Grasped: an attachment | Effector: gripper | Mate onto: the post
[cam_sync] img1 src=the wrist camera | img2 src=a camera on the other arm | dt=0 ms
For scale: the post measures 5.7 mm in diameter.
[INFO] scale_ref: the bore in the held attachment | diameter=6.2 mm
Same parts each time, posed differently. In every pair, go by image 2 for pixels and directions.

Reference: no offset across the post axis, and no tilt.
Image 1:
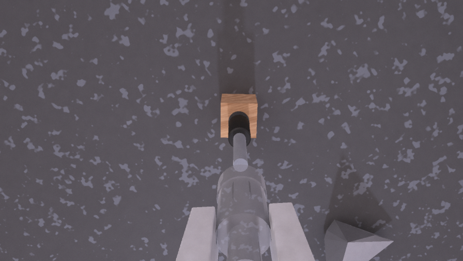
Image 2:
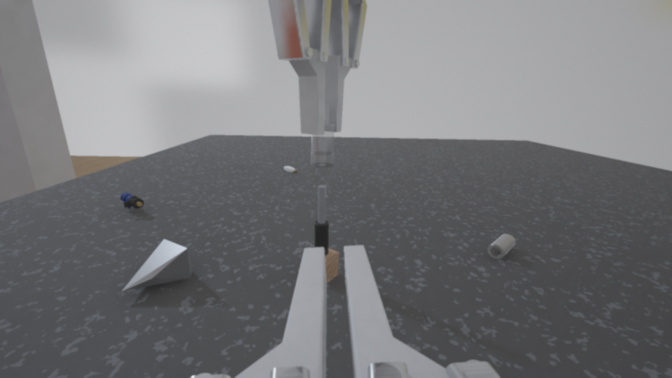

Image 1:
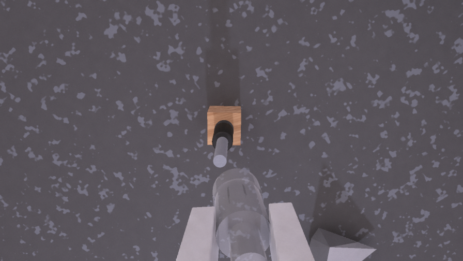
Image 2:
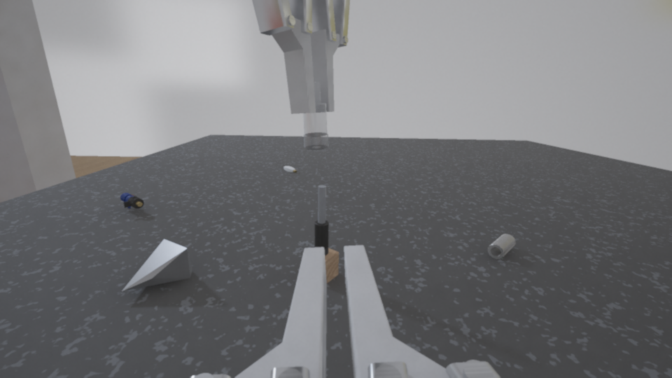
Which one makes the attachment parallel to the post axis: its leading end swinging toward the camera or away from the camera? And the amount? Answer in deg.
3.1 degrees toward
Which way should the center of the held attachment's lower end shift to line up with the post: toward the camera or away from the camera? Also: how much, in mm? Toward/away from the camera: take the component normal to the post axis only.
6 mm away
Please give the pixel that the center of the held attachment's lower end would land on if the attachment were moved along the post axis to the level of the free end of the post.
(316, 188)
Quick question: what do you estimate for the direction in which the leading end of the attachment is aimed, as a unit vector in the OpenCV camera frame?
[0.03, 0.94, 0.34]

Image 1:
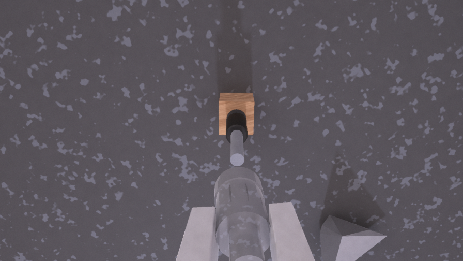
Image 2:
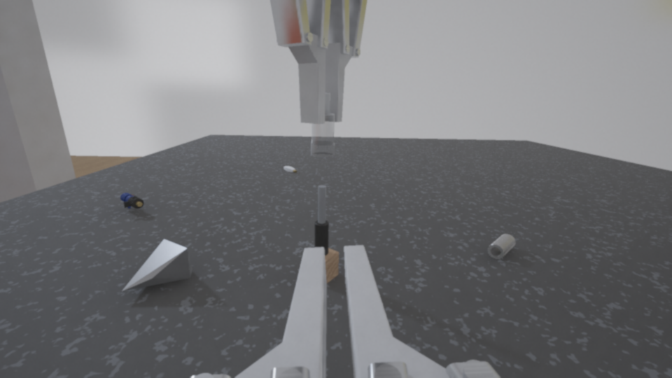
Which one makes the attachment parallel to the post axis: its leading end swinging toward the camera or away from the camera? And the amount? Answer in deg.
3.7 degrees toward
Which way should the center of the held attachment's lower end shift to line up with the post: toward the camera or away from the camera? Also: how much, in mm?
0 mm
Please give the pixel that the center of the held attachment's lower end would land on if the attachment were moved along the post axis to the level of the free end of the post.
(322, 186)
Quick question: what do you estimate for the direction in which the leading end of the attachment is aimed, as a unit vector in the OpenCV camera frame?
[-0.03, 0.94, 0.35]

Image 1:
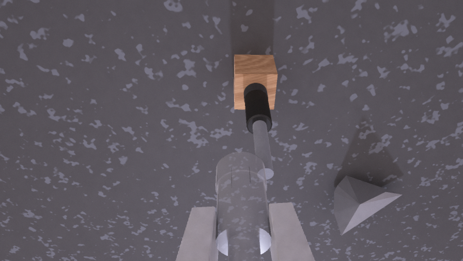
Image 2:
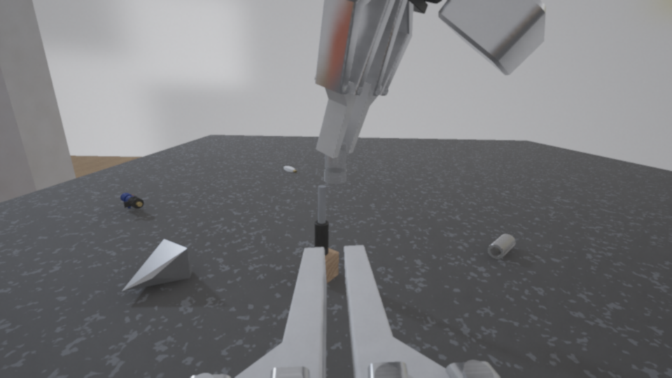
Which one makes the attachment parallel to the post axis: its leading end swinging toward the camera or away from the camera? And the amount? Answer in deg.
0.0 degrees
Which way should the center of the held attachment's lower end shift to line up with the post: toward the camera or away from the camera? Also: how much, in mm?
4 mm toward
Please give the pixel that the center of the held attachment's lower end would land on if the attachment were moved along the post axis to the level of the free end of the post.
(335, 184)
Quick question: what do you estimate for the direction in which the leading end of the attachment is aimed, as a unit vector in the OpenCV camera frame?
[-0.02, 0.96, 0.29]

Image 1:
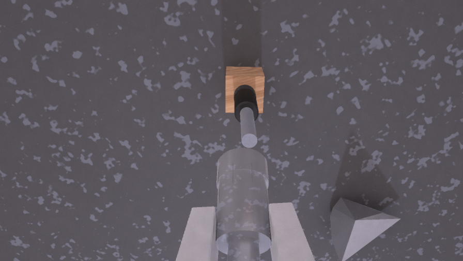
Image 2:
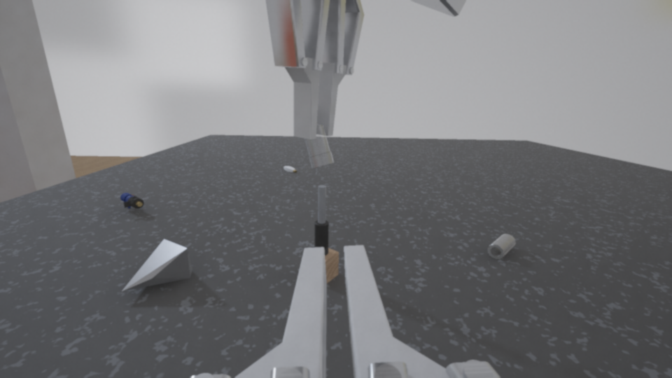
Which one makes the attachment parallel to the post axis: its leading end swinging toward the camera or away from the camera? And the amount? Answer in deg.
13.5 degrees away
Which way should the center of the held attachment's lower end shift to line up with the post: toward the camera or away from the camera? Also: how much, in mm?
3 mm toward
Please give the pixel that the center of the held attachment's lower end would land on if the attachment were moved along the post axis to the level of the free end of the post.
(322, 185)
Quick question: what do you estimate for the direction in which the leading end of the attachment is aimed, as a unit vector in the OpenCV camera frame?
[0.27, 0.96, 0.06]
